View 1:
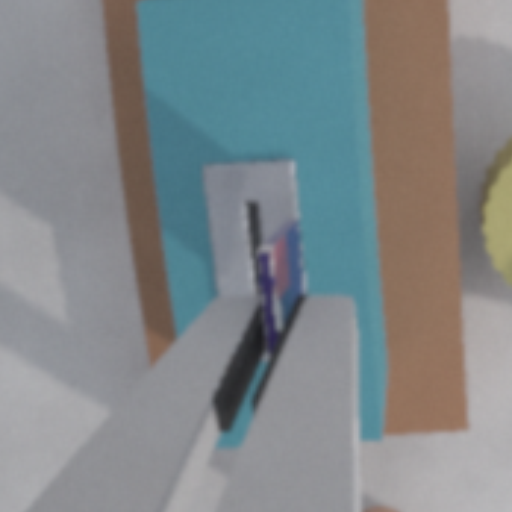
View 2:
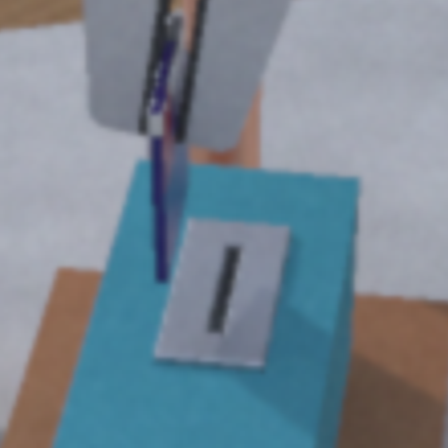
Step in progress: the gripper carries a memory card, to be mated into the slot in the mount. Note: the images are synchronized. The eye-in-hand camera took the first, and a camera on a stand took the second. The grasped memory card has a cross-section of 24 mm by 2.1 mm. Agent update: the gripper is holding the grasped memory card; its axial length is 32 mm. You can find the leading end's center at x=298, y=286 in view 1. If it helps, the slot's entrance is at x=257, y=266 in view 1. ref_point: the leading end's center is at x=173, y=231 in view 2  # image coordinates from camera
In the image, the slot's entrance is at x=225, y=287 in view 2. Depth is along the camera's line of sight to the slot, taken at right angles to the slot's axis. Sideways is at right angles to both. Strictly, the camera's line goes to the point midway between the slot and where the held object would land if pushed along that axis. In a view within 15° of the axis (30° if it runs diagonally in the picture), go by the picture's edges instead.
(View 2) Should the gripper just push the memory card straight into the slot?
No. Tilt the memory card's tail end 9° away from the camera, pivoting on its leading end. Shift the memory card 0.82 cm right and 0.24 cm toward the camera. Then push it straight in.
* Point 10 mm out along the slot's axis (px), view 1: x=249, y=285
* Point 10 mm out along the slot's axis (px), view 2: x=226, y=233
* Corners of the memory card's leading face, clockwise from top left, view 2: x=177, y=180, x=190, y=181, x=168, y=284, x=155, y=283
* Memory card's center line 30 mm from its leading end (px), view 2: x=167, y=74
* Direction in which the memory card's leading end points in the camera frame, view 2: [0.00, 0.64, 0.77]
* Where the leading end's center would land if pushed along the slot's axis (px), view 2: x=173, y=278
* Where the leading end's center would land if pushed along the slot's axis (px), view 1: x=303, y=270
